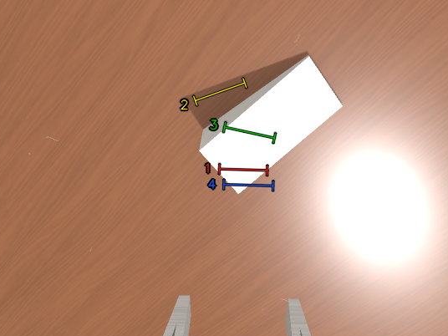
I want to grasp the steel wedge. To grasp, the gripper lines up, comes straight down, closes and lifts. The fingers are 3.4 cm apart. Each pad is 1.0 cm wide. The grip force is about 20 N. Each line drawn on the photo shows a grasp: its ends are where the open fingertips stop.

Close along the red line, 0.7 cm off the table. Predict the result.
It slips out as the fingers close.
